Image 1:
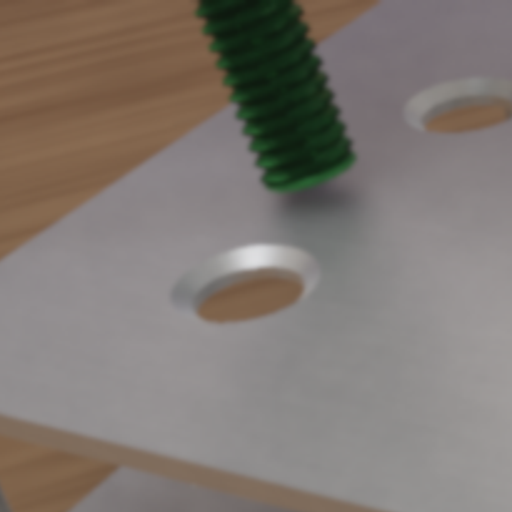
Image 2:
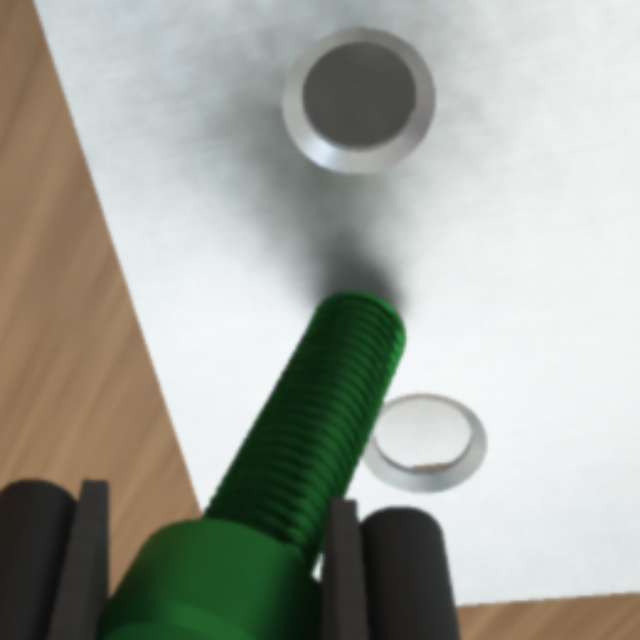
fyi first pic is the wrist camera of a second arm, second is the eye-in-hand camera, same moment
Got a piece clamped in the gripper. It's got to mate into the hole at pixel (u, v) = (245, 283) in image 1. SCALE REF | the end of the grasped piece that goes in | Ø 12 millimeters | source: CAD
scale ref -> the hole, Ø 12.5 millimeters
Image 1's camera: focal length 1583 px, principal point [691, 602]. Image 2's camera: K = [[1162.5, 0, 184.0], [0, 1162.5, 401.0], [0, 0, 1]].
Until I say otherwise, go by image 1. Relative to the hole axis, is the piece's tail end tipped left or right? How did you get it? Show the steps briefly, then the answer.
Tip at [311, 173]
10 mm back along its center line: [279, 90]
If it were straight, that would be at [291, 92]
The difference has a component of 10.1 px left
At about 8.86 px/mm, that's 10.1 / 8.86 = 1.1 mm
Its tail end leans asin(1.1 / 10) = 6° that way, so its tip points right
=> left
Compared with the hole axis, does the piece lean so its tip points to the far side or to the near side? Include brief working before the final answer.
If it were straight, the piece would be seen about 66° from end-on
It's seen about 76° from end-on
Its tail end leans 76 - 66 = 10° to the far side, so its tip points to the near side
=> near side
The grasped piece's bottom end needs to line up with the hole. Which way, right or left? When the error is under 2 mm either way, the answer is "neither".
left
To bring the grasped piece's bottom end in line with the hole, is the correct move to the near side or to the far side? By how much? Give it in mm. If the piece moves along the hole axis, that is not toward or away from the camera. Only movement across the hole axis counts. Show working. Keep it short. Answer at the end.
Image 1: tip at [311, 173], hole at [245, 283]
Image 2: tip at [359, 331], hole at [422, 444]
Let g be the gap along the axis, d the offset away from image 1's camera, and s the offset to the right in image 1
s ≈ 10.4 mm
In image 1 it looks 10.4 mm out along the axis: 0.89 g + 0.46 d - 0.01 s = 10.4
In image 2 it looks -13.6 mm out along the axis: 0.61 g - 0.5 d - 0.62 s = -13.6
Solving: g = 2.7 mm, d = 17.6 mm
=> near side, 17.6 mm
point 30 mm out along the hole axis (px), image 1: [164, 11]
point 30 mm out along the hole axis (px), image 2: [424, 611]
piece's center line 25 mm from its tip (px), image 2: [301, 453]
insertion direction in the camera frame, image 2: [0.16, -0.58, 0.80]
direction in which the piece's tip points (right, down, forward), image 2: [0.36, -0.55, 0.75]
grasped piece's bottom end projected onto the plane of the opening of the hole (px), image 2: [360, 319]
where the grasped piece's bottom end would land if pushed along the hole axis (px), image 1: [317, 194]
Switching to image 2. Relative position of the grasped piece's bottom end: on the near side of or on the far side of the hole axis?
near side
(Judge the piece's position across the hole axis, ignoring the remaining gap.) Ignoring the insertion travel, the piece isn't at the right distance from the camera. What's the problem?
It's too close to the camera.
